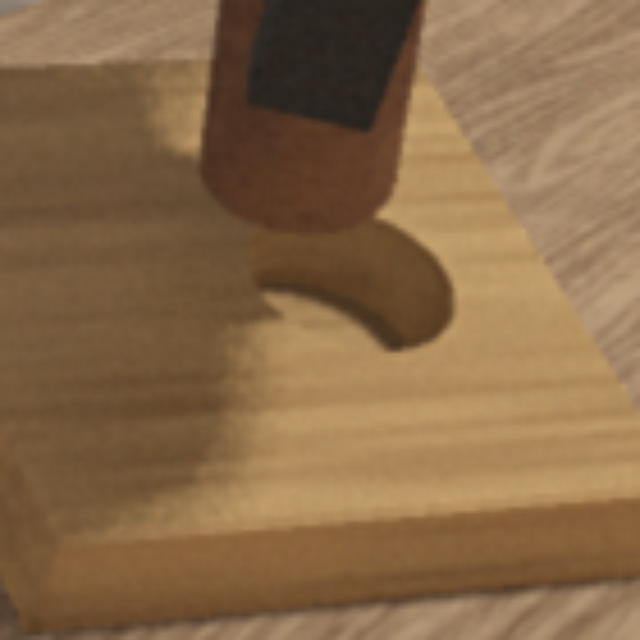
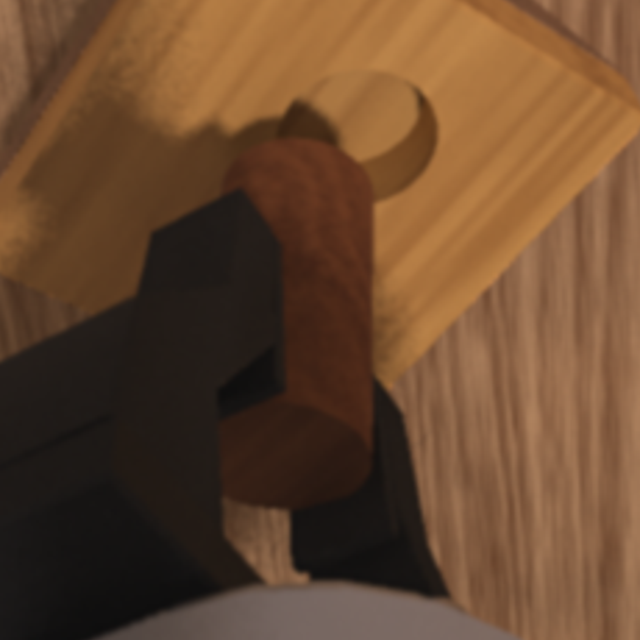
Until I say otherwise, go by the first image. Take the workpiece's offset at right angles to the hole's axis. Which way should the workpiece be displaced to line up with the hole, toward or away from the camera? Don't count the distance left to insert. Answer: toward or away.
toward
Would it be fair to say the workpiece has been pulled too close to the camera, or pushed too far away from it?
pushed
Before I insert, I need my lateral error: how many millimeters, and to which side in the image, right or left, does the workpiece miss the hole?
10.4 mm, left
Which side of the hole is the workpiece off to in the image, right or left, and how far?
Left, 10.4 mm
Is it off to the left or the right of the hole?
left
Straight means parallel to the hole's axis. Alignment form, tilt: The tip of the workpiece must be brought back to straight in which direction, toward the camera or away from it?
The tip must be brought back 5° toward the camera.
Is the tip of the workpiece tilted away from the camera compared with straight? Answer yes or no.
yes
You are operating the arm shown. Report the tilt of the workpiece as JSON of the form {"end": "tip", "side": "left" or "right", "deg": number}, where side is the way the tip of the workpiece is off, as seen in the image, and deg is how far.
{"end": "tip", "side": "right", "deg": 10}
